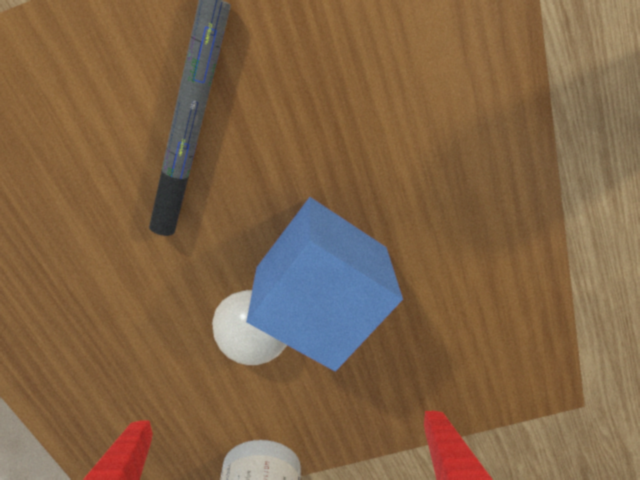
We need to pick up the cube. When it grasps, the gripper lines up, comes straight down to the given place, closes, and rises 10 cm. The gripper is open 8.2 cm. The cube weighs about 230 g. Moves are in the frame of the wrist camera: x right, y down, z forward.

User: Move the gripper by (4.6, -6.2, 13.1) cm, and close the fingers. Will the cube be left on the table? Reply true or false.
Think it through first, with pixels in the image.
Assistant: Open fingertips: (312, 230) and (454, 225)
Their height above the table: 3.9 cm
Way in: a finger hits the cube at (312, 244).
Answer: true

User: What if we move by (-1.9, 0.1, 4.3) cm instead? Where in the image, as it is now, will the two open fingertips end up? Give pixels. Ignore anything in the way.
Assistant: (141, 385) and (351, 378)

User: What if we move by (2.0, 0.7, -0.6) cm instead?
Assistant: (214, 460) and (498, 450)

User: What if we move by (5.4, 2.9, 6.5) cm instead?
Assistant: (328, 435) and (515, 429)
